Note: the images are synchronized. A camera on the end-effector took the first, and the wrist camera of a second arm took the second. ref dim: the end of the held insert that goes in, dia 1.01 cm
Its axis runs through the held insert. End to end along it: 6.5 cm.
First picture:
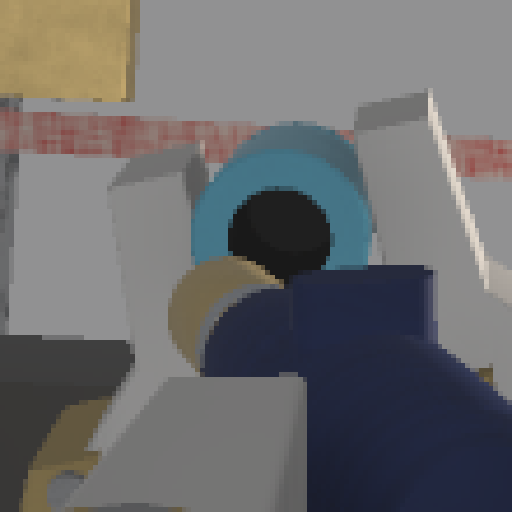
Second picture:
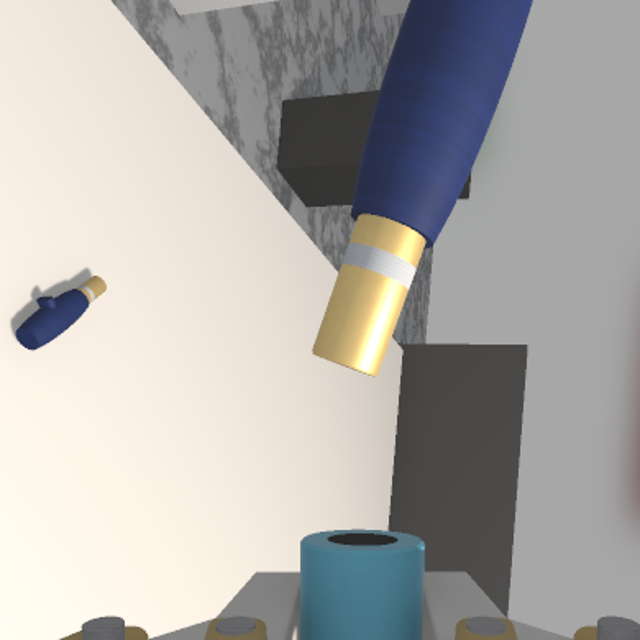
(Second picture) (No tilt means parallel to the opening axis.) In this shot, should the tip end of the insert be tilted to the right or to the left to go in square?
It should be tilted to the right.
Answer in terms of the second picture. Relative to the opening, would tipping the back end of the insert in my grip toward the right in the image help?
No
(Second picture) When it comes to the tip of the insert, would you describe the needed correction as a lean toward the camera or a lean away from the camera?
Toward
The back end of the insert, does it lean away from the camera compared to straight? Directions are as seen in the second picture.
No
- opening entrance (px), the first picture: (279, 238)
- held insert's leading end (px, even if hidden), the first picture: (223, 312)
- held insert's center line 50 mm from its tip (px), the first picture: (403, 478)
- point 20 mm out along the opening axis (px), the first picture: (260, 279)
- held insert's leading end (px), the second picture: (344, 365)
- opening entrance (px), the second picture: (362, 539)
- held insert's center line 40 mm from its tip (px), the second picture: (443, 84)
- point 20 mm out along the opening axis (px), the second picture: (364, 404)
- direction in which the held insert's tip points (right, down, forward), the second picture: [-0.34, 0.93, 0.13]
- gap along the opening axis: 25 mm
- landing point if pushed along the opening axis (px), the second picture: (341, 540)
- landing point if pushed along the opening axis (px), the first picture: (253, 256)
